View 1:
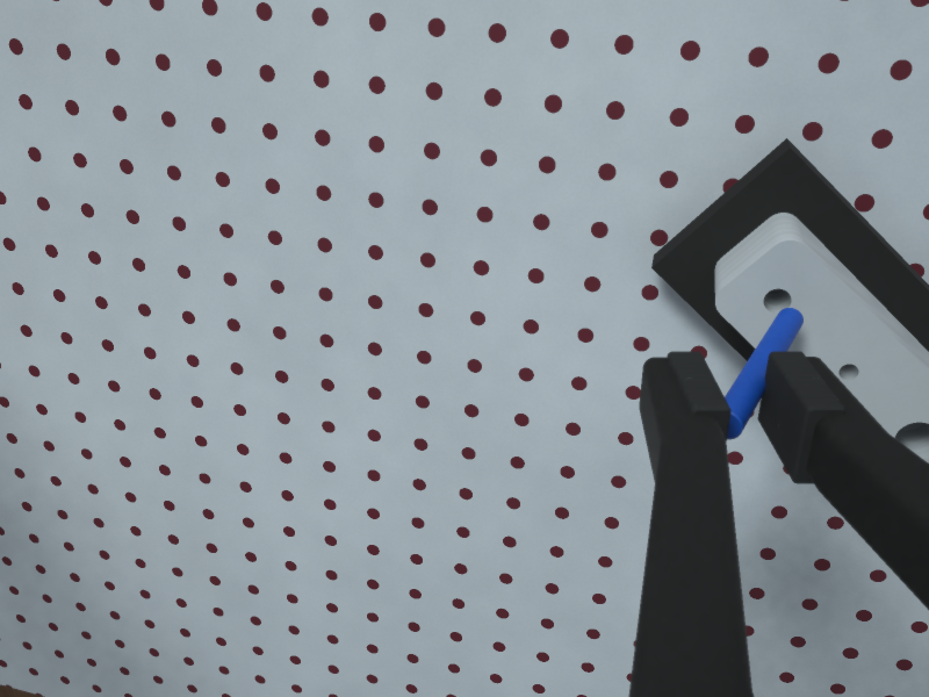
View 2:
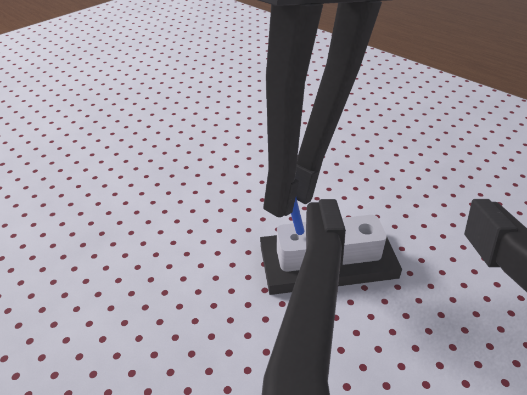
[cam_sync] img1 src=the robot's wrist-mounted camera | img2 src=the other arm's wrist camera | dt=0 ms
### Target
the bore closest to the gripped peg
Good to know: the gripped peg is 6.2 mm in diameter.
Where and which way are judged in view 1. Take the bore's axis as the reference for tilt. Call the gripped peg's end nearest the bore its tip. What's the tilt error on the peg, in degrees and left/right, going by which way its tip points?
15° right

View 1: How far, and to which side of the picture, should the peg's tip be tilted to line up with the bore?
15° to the left

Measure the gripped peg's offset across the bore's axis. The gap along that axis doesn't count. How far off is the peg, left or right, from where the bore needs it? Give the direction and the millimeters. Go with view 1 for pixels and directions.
2 mm right

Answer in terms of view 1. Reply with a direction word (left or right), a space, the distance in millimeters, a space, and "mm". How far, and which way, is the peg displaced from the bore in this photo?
right 2 mm

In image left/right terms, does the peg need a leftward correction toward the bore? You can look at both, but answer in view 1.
Yes

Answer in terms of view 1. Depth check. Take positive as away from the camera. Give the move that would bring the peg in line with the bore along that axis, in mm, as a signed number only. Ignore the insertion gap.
-3

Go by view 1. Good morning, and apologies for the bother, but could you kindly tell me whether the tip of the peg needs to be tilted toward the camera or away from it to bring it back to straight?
Toward
